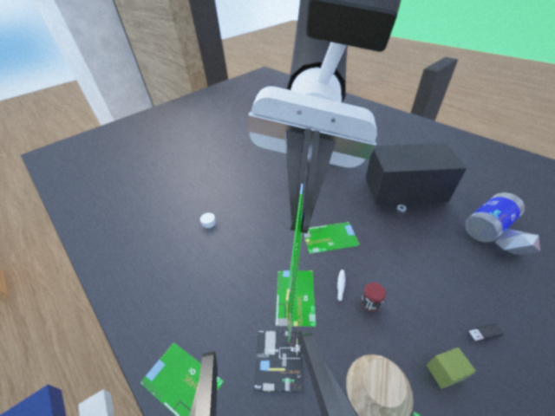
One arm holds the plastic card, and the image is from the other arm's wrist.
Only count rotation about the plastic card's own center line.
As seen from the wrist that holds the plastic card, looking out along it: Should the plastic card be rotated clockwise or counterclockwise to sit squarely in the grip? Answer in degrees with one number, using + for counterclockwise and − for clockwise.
13
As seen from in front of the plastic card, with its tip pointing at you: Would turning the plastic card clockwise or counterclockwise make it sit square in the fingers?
Clockwise
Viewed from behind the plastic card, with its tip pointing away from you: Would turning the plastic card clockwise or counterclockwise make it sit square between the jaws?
Counterclockwise
